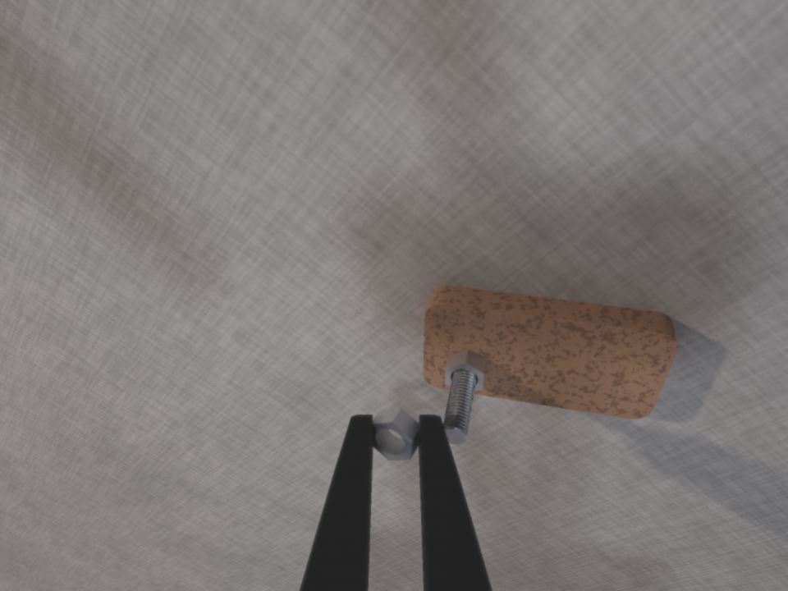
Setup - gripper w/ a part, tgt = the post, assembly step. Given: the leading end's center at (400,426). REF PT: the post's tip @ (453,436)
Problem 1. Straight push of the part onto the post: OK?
Not yet. Tilt the part's back end 13 degrees right and 7 degrees to the far side, pivoting on its leading end. Shift the part 12 mm right and 5 mm to the far side. Then push it straight on.
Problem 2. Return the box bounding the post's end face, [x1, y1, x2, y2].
[441, 428, 466, 444]
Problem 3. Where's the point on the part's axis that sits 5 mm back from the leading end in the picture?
(390,441)
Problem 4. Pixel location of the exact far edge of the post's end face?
(451,444)
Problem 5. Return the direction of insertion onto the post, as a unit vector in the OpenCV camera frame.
[0.22, -0.61, 0.76]
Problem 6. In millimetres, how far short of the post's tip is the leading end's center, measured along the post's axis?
5 mm
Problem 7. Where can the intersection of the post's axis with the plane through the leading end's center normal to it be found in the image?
(450,453)
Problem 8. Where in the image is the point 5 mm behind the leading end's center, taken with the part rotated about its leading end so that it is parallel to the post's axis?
(395,445)
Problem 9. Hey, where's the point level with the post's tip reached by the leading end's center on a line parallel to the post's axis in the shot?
(405,409)
